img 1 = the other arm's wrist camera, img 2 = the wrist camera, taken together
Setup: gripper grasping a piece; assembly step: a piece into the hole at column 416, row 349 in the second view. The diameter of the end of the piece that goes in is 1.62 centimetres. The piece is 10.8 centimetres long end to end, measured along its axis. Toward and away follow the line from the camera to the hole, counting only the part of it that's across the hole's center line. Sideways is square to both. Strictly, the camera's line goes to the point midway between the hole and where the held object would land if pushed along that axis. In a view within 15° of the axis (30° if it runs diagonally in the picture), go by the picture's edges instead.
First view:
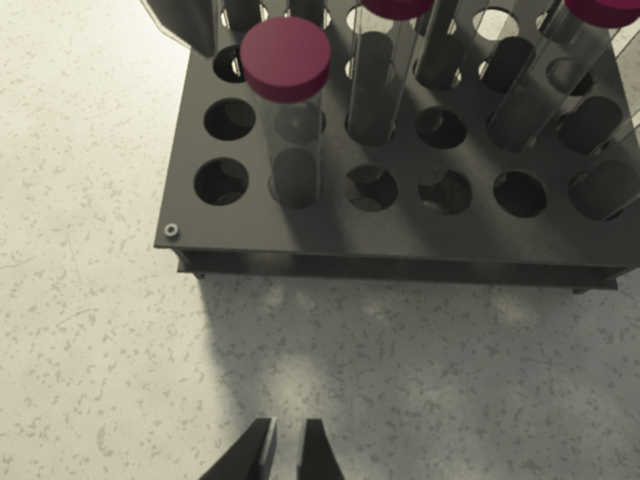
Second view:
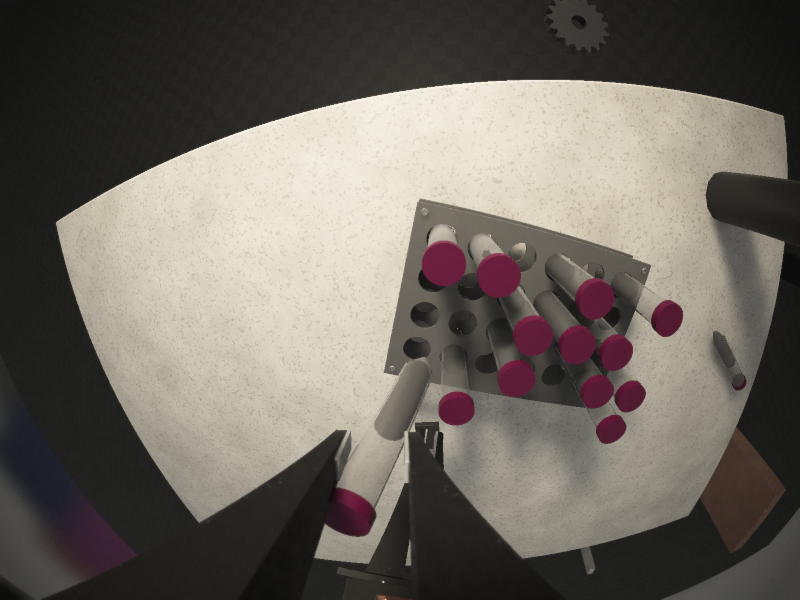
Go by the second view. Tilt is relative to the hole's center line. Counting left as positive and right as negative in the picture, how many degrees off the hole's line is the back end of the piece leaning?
11.1°

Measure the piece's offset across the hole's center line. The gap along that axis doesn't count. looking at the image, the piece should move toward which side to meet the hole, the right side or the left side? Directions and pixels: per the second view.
the left side

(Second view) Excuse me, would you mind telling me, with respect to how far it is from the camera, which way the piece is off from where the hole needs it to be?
Too near the camera

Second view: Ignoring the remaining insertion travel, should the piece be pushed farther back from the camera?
Yes.

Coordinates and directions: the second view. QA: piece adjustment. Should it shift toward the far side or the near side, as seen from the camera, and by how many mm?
Far side, 15.9 mm
